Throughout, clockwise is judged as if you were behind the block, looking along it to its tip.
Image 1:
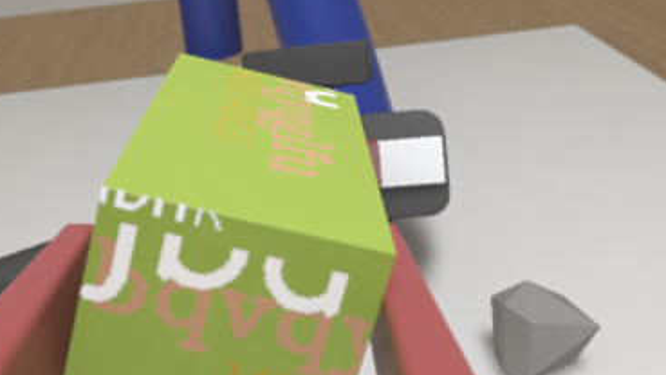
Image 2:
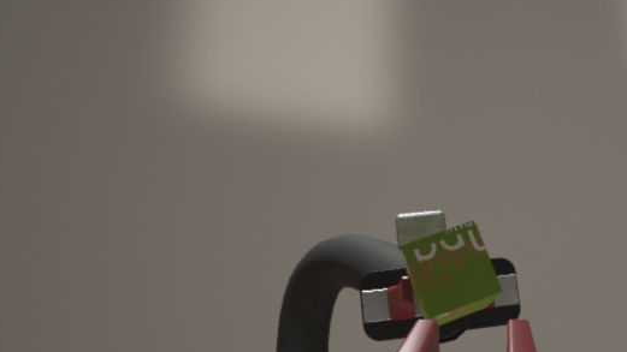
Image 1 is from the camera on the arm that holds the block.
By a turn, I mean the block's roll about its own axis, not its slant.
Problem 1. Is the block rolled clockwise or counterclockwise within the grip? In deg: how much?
14 degrees clockwise
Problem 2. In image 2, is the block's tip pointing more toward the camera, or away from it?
toward
